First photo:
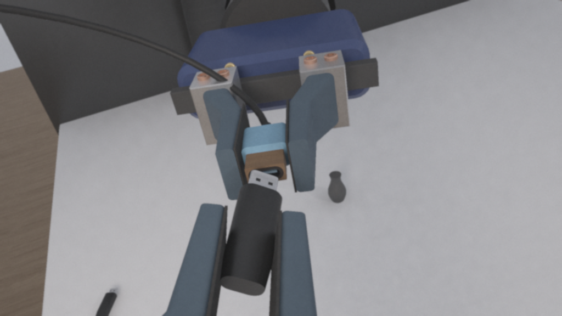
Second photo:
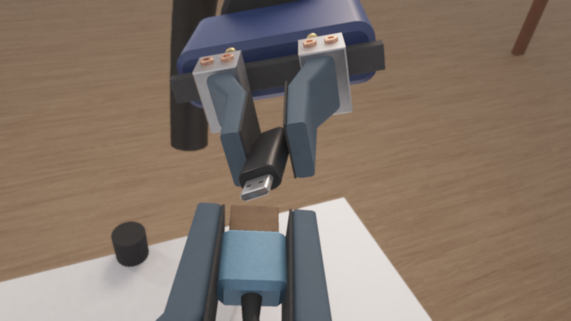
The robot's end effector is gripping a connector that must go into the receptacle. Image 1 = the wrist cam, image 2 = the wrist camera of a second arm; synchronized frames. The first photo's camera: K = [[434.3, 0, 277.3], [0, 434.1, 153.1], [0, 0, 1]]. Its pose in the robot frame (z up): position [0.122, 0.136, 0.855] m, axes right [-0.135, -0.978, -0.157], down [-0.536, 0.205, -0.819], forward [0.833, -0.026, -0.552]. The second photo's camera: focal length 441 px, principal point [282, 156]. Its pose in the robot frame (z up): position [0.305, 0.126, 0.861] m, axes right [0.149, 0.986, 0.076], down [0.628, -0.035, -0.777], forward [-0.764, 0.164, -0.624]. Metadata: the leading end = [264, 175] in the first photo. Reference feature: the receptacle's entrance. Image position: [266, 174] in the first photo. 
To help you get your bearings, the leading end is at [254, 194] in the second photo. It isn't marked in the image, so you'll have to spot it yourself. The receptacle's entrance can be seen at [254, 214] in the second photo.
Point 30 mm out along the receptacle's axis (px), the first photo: [264, 246]
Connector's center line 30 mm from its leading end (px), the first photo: [245, 269]
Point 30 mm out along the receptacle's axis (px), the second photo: [256, 141]
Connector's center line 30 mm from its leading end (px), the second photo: [272, 144]
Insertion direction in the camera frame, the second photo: [0.02, 0.65, -0.76]
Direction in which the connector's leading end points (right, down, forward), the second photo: [-0.14, 0.45, -0.88]
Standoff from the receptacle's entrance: 0.0044 m
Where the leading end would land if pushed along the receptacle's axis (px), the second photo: [254, 207]
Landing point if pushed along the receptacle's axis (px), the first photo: [265, 166]
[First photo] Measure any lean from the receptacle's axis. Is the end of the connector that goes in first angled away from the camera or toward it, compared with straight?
toward
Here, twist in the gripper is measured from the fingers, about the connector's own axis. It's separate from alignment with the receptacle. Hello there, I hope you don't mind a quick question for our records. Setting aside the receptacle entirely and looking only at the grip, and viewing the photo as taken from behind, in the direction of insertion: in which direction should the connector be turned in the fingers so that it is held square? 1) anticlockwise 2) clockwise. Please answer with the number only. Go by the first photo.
1
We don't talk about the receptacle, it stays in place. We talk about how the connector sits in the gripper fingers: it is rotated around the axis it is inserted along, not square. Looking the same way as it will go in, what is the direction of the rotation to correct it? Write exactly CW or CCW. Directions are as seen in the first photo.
CCW
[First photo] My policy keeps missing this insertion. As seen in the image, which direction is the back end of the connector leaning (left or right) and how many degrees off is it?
Left, 7 degrees
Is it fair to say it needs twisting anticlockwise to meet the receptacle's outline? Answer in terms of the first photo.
Yes
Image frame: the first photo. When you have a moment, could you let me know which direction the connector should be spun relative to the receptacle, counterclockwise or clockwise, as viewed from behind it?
Counterclockwise
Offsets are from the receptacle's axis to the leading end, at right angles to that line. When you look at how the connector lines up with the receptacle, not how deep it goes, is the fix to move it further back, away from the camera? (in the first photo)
Yes
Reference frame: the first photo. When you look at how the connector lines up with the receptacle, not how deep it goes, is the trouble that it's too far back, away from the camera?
No
